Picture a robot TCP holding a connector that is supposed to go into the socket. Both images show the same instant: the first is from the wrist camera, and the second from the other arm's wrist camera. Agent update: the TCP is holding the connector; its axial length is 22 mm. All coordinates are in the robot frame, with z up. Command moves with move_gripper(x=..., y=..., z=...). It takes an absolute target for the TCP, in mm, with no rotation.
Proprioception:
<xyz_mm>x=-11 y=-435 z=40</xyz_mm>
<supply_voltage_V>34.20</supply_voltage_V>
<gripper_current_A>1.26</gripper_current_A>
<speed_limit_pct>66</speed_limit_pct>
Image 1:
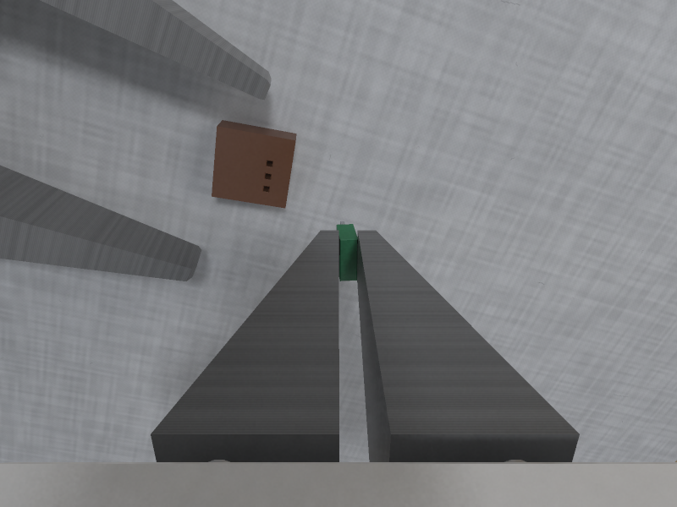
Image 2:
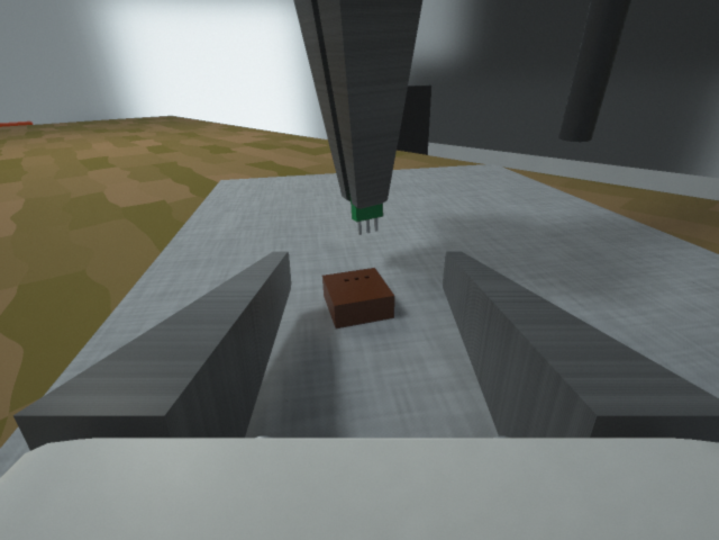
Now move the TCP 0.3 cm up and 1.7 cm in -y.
move_gripper(x=-11, y=-452, z=43)
